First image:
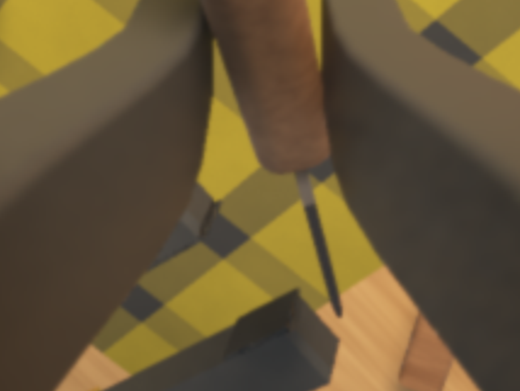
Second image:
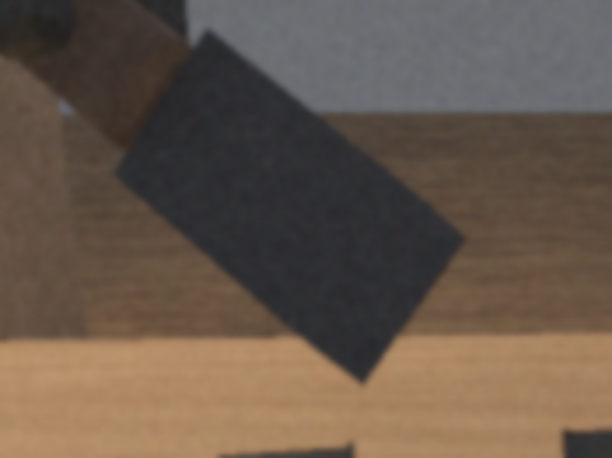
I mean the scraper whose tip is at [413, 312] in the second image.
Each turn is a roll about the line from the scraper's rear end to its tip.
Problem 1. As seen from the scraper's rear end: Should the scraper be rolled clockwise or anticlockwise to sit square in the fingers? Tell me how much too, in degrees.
clockwise, 13°
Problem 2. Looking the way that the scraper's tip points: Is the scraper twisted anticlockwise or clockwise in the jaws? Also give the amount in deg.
anticlockwise, 13°
